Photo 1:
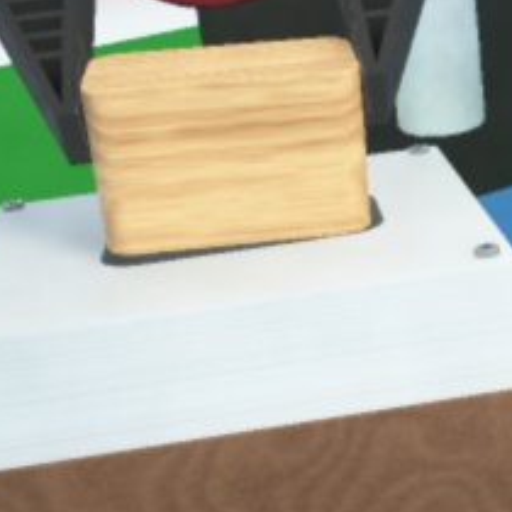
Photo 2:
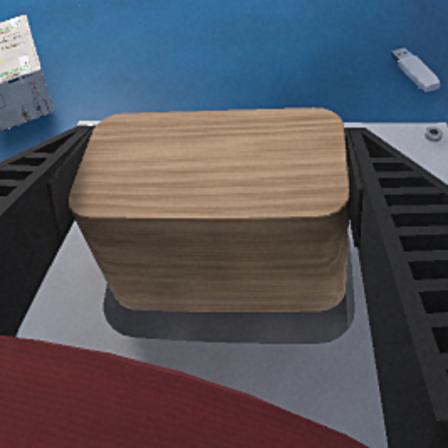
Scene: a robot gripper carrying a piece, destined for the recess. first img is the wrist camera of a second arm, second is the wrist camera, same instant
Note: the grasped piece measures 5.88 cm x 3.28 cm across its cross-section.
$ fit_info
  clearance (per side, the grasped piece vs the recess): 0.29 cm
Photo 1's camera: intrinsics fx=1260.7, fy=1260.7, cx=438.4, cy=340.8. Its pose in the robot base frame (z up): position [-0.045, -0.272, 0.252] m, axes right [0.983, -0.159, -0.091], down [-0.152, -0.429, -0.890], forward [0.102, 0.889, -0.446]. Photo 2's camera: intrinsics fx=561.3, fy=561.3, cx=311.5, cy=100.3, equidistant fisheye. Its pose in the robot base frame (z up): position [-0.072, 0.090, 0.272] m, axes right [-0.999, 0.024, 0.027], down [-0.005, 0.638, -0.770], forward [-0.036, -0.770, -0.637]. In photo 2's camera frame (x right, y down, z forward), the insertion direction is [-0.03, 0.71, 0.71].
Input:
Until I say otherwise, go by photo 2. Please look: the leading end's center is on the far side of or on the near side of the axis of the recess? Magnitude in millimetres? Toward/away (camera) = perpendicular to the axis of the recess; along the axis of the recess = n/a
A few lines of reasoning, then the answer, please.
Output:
Photo 2: leading end at [229, 258], recess at [228, 273]
Photo 1: leading end at [239, 218], recess at [243, 227]
Let g be the gap along the axis, d the offset away from photo 2's camera, and s the offset to the right in photo 2
s ≈ 1.1 mm
In photo 2 it looks 3.9 mm out along the axis: 0.47 g + 0.88 d - 0.01 s = 3.9
In photo 1 it looks 2.2 mm out along the axis: 0.97 g - 0.25 d - 0.05 s = 2.2
Solving: g = 3.1 mm, d = 2.8 mm
=> 2.8 mm to the far side
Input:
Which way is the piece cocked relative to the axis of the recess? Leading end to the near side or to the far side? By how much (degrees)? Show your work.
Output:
Leading end at [229, 258]
30 mm back along its center line: [212, 179]
If it were straight, that would be at [217, 191]
The difference has a component of 12.9 px to the far side
At about 3.66 px/mm, that's 12.9 / 3.66 = 3.5 mm
Its back end leans asin(3.5 / 30) = 7° that way, so its leading end points to the near side
=> 7 deg to the near side
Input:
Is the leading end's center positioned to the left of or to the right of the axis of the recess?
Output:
Right
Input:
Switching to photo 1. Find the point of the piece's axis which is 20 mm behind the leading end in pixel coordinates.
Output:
[229, 135]
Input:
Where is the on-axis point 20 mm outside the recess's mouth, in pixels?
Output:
[229, 143]
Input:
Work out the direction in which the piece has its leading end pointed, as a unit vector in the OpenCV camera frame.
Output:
[0.04, 0.89, 0.45]
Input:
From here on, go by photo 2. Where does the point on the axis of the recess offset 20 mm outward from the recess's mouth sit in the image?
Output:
[220, 234]
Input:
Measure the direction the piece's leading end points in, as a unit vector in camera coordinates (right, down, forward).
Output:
[0.02, 0.78, 0.63]
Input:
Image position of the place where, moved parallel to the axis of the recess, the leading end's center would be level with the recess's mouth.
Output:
[230, 263]
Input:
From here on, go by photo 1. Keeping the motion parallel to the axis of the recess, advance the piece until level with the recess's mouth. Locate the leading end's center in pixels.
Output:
[241, 231]
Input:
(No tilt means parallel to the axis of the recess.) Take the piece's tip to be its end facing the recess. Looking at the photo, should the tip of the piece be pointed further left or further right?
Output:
It should be pointed further right.
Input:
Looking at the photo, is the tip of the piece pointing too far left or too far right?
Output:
It's pointing too far left.
